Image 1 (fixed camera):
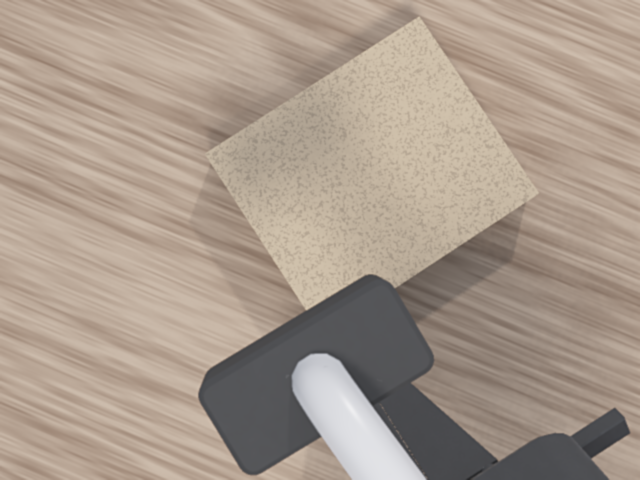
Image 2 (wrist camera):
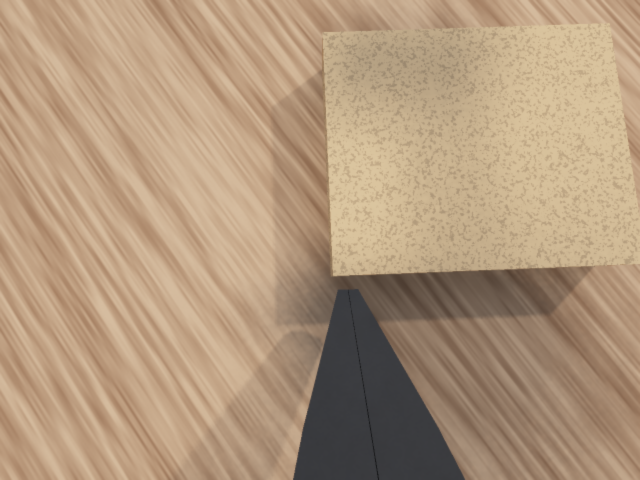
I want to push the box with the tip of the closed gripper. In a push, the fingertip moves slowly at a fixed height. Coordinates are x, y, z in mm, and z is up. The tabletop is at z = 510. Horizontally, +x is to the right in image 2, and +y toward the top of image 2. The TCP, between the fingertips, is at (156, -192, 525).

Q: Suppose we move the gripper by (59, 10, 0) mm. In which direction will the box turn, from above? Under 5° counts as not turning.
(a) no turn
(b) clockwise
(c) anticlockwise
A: a

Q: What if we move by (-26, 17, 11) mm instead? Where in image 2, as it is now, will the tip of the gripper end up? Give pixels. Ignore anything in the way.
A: (267, 252)

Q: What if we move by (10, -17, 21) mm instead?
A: (389, 368)

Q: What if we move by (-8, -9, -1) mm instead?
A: (324, 327)
